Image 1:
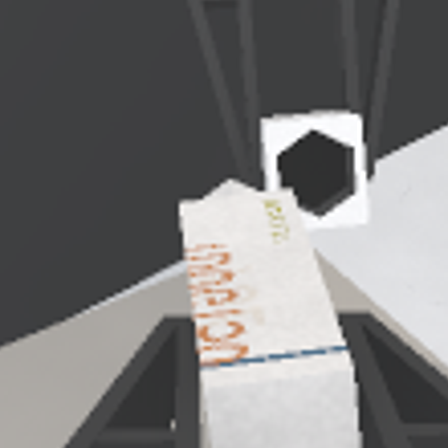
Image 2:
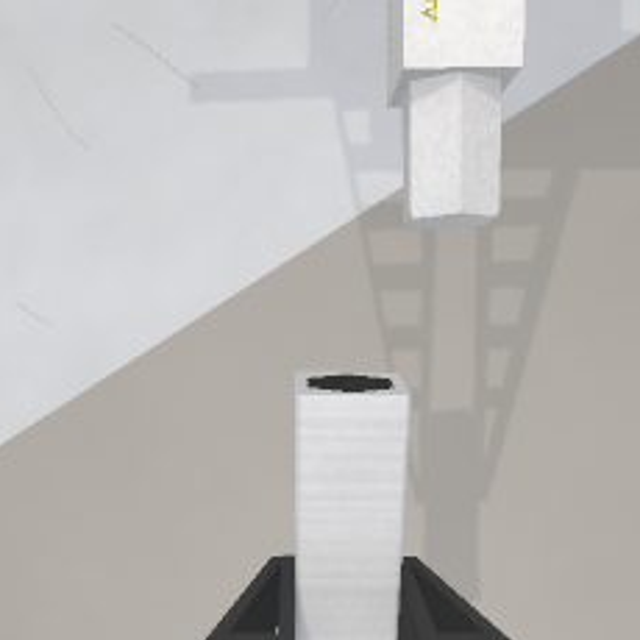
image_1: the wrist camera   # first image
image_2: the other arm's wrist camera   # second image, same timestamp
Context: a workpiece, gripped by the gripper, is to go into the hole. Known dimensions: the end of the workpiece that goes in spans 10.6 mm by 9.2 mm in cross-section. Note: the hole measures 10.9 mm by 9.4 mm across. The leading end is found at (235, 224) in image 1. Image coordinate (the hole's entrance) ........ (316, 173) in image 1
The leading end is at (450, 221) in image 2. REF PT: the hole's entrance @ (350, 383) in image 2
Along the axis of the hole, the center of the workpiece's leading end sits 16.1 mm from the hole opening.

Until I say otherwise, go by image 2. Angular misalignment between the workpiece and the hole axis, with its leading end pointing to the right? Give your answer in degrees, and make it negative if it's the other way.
4
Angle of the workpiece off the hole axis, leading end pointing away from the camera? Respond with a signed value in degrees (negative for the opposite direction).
-10
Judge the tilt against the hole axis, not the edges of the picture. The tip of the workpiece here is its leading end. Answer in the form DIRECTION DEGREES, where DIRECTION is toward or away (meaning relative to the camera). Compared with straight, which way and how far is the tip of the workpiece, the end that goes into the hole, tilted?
toward 10
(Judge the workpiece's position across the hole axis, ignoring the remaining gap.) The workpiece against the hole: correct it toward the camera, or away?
toward the camera
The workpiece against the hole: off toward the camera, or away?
away
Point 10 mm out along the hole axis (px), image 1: (322, 178)
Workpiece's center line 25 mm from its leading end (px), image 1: (251, 296)
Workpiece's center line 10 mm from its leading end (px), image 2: (450, 115)
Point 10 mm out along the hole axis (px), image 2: (352, 285)
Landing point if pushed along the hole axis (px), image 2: (439, 377)
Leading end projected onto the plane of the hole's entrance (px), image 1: (234, 212)
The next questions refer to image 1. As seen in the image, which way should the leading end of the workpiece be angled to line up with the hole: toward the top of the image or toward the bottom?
bottom
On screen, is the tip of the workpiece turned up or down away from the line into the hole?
up
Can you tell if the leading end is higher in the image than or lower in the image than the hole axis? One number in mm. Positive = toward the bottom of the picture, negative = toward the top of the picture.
4.7
